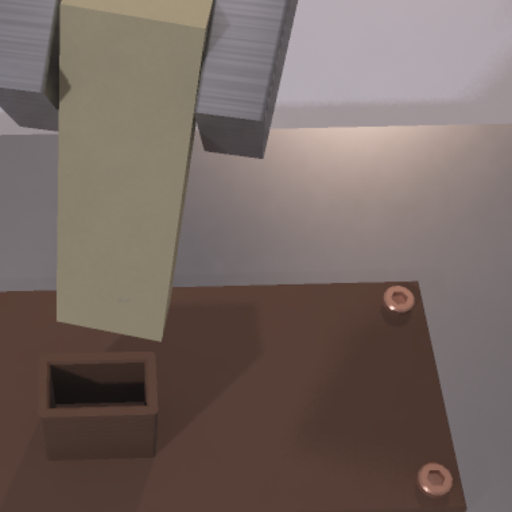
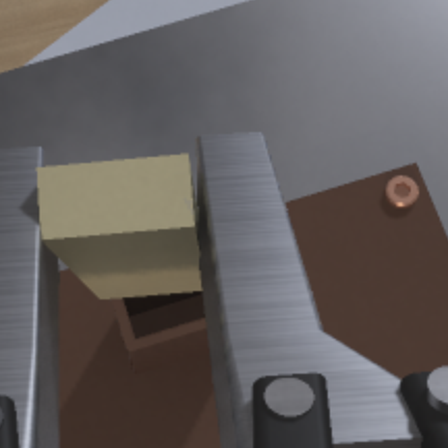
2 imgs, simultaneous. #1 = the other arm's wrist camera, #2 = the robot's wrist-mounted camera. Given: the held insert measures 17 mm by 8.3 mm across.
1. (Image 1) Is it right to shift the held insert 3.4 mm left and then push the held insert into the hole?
Not yet. Swing the held insert's top 4 deg left and 8 deg toward the camera, pivoting on its tip. Twist it 13 deg counterclockwise, as seen from its top. Then make that move, and push it straight in.
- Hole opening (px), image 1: (97,383)
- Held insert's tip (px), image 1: (113,311)
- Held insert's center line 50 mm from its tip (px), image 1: (134,60)
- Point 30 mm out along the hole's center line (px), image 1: (91,297)
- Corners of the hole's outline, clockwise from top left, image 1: (49,363), (144,361), (146,404), (48,407)
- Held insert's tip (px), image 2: (151,269)
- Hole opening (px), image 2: (175,301)
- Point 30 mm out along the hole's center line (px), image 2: (169,250)
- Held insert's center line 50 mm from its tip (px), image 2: (122,211)
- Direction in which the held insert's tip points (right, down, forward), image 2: [0.06, 0.20, 0.98]
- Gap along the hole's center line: 24.7 mm
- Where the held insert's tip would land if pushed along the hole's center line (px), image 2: (157,309)
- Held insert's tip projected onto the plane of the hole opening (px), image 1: (116,380)

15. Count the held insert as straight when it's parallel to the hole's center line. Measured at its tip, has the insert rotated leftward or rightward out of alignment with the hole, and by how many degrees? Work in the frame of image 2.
Rightward, 2°

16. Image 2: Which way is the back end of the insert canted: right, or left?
It's canted left.

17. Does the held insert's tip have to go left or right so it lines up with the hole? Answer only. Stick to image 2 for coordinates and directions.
Right

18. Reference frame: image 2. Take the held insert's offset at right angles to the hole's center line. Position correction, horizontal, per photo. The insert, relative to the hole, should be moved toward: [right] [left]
Right
